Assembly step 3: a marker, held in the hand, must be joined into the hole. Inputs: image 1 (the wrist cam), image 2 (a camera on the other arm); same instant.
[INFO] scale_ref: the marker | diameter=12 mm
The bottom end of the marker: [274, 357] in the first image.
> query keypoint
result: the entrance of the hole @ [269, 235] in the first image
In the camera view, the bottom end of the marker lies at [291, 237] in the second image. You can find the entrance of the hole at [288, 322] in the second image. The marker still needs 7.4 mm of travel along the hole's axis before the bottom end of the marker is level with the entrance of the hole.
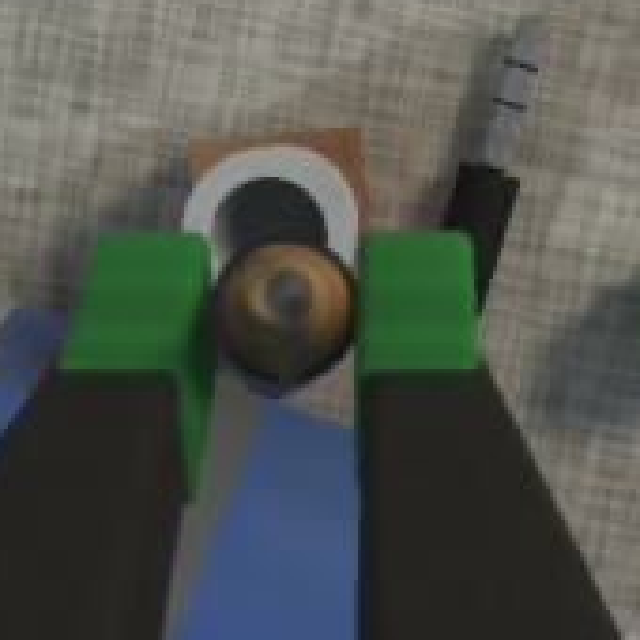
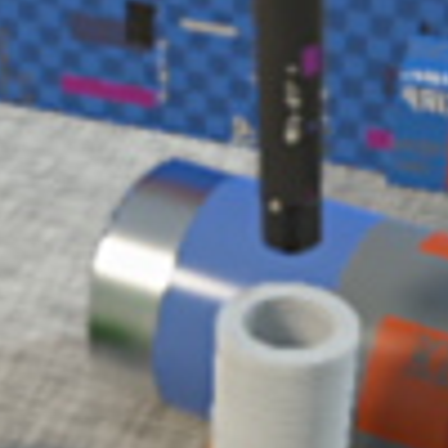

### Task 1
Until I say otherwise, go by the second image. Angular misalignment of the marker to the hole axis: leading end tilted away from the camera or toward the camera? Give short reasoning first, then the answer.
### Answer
Leading end at [291, 237]
30 mm back along its center line: [289, 109]
If it were straight, that would be at [302, 94]
The difference has a component of 13.3 px toward the camera
At about 2.51 px/mm, that's 13.3 / 2.51 = 5.3 mm
Its tail end leans asin(5.3 / 30) = 10° that way, so its leading end points away from the camera
Final answer: Away
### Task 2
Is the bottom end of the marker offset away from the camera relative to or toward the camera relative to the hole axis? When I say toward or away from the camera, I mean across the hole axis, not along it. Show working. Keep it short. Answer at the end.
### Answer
Leading end at [291, 237], hole at [288, 322]
Gap along the axis ≈ 7.4 mm
Pushed straight in, it lands at [289, 270]
Its miss has a component of 51.7 px away from the camera
Scale that way ≈ 2.95 px/mm
Offset = 51.7 / 2.95 = 17.5 mm
Final answer: Away
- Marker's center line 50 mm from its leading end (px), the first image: [278, 342]
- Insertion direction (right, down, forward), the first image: [-0.06, -0.15, 0.99]
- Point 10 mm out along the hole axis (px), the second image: [292, 276]
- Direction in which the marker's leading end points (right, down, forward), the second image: [0.02, 0.71, 0.70]
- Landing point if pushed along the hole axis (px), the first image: [277, 350]
